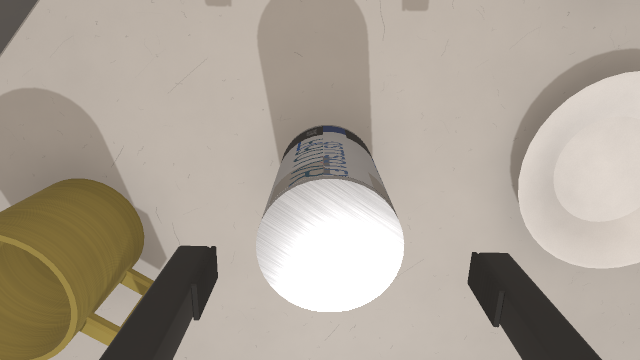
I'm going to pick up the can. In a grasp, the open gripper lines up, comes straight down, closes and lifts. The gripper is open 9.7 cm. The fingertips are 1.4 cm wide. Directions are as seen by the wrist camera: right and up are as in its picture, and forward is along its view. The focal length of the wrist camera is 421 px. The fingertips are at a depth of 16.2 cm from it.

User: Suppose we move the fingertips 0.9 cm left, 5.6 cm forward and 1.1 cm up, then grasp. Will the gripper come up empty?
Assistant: No
